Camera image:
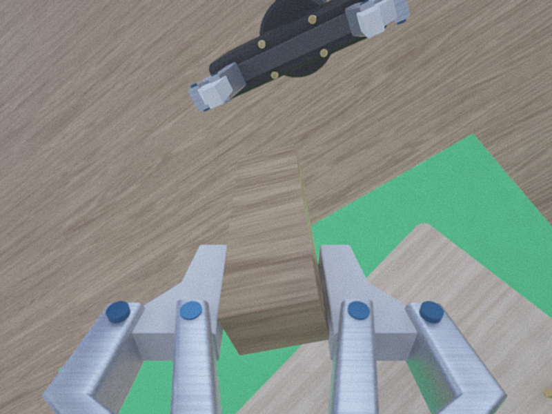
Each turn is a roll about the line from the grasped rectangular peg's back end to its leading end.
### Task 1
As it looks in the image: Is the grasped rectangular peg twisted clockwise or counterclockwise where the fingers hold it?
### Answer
counterclockwise

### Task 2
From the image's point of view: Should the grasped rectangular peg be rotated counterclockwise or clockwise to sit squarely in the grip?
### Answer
clockwise
